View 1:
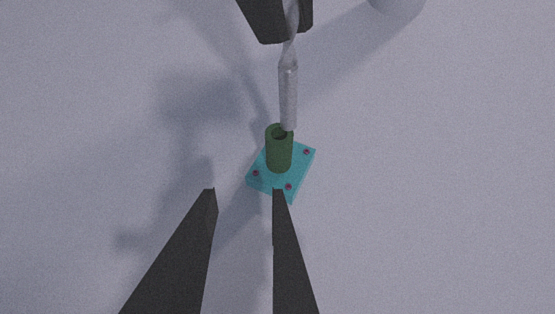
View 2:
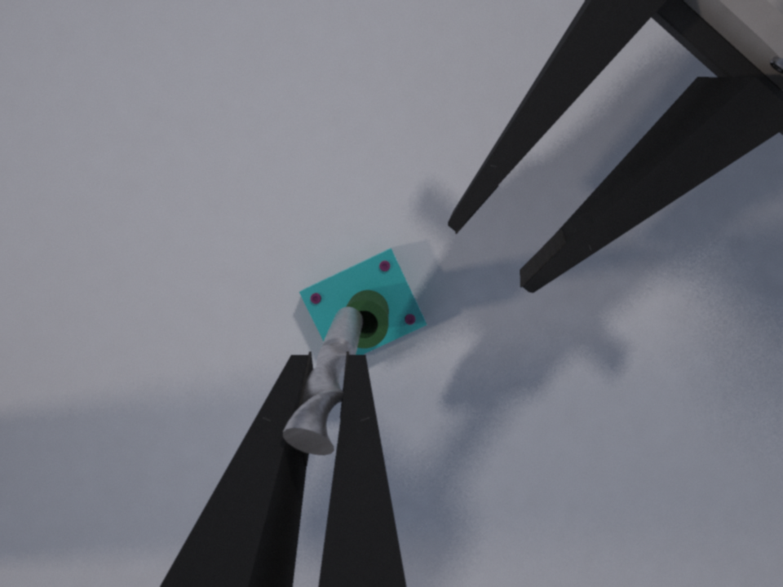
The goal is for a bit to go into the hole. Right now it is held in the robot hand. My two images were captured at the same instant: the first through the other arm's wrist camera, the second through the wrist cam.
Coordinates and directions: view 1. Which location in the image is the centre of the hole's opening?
(279, 133)
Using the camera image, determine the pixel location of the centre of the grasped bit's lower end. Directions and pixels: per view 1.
(288, 126)
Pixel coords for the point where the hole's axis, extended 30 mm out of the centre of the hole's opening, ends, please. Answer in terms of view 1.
(279, 96)
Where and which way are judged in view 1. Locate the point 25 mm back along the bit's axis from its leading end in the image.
(288, 92)
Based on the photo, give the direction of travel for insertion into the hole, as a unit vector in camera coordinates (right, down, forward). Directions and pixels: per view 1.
[0.00, 0.56, 0.83]
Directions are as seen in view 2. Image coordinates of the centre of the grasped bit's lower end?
(348, 320)
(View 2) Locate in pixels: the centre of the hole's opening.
(363, 324)
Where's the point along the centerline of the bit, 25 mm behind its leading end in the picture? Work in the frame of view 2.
(342, 339)
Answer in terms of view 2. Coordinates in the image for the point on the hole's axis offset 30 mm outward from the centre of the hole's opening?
(358, 341)
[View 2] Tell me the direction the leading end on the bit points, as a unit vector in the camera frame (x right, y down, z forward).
[0.00, -0.19, 0.98]
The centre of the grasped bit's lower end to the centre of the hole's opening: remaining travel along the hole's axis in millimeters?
5.4 mm
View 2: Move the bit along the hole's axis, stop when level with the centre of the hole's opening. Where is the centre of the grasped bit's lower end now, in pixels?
(349, 317)
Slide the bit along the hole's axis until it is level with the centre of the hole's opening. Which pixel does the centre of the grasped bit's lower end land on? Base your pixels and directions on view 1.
(288, 131)
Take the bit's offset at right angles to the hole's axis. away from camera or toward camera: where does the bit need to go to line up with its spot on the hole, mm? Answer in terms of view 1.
toward camera, 1.5 mm
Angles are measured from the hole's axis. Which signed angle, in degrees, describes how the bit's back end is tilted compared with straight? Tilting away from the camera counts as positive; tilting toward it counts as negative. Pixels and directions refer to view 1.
+3°
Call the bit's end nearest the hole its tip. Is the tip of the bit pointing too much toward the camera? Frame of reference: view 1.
Yes
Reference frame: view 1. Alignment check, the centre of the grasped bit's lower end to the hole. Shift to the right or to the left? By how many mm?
5.4 mm left
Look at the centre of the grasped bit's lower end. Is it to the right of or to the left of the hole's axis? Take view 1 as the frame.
right
